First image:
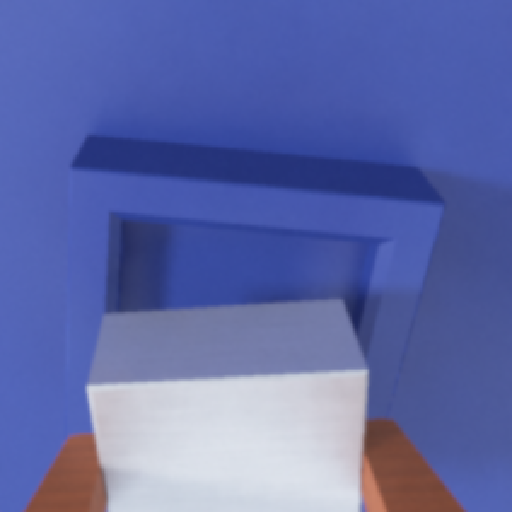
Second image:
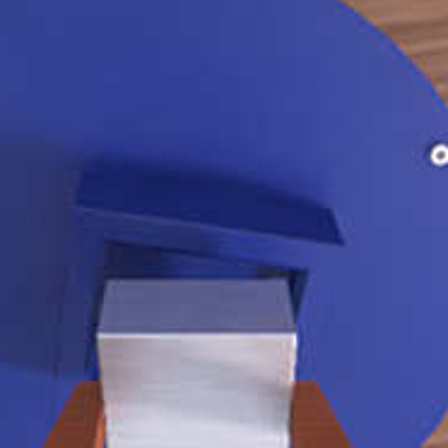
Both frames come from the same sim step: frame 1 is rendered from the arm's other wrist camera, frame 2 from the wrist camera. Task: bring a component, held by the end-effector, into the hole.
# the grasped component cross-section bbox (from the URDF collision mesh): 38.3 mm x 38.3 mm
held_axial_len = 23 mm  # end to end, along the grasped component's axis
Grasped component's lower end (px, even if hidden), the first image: (227, 403)
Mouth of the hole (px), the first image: (234, 349)
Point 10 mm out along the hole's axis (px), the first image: (235, 378)
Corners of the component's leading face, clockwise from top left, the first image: (107, 315), (338, 300), (333, 482), (132, 491)
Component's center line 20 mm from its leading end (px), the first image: (231, 477)
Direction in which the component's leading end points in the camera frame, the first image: [0.03, -0.51, 0.86]
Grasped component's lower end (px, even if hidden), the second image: (196, 353)
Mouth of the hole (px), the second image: (188, 342)
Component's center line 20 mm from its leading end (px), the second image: (197, 406)
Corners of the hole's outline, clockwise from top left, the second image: (107, 247), (299, 274), (260, 423), (87, 402)
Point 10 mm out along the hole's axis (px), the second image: (189, 365)
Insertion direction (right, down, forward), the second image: [-0.03, -0.46, 0.89]
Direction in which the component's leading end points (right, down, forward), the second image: [-0.01, -0.46, 0.89]
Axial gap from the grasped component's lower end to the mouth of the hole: 11 mm
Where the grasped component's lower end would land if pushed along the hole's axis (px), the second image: (196, 326)
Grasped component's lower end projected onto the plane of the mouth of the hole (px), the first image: (226, 370)
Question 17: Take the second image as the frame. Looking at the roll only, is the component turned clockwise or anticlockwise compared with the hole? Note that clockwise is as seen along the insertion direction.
Anticlockwise
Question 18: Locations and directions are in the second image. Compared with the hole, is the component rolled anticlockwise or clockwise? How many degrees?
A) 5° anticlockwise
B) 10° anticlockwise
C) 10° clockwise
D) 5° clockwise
B
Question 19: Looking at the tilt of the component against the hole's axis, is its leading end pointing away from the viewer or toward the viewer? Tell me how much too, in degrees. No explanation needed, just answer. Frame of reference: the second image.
0°
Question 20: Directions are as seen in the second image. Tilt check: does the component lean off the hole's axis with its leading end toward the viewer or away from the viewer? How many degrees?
0°
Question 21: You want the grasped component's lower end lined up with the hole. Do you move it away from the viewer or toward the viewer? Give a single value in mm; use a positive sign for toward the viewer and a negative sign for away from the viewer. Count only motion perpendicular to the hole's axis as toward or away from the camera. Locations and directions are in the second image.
-4
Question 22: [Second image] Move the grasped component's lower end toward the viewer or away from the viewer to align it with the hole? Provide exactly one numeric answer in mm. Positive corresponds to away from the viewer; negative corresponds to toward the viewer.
4
